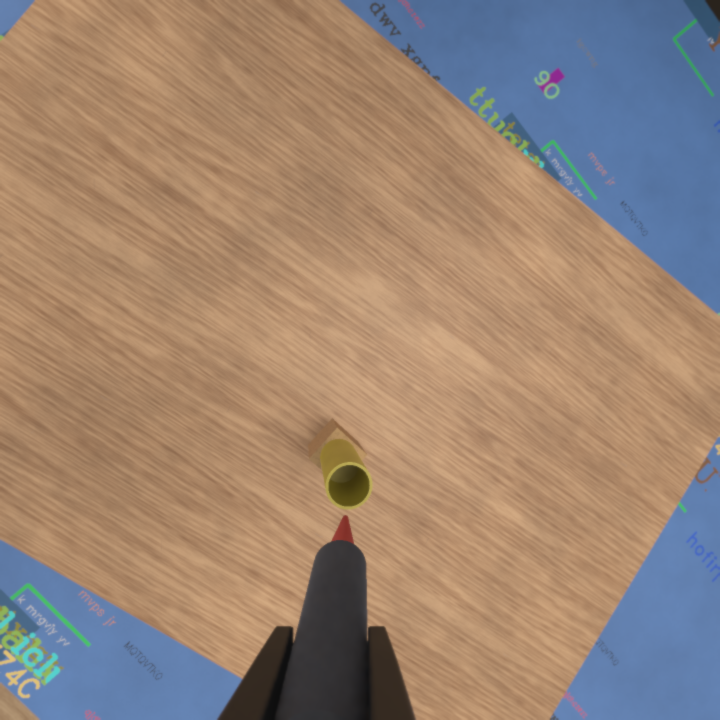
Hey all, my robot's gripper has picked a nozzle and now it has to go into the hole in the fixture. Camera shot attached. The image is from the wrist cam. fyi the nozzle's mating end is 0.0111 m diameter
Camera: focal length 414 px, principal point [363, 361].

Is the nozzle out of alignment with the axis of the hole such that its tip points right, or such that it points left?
right

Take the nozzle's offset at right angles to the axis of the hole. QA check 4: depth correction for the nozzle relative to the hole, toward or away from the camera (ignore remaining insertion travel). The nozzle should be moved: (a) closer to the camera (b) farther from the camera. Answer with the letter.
a

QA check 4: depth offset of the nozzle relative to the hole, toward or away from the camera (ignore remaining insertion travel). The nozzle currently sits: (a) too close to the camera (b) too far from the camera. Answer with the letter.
b
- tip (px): [345, 517]
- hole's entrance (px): [349, 485]
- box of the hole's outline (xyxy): [328, 464, 369, 506]
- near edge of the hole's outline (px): [342, 466]
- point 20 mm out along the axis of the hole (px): [354, 500]
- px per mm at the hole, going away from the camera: 2.2
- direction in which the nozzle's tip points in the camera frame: [0.00, 0.00, 1.00]
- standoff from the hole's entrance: 23.5 mm
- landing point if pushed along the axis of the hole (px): [340, 498]
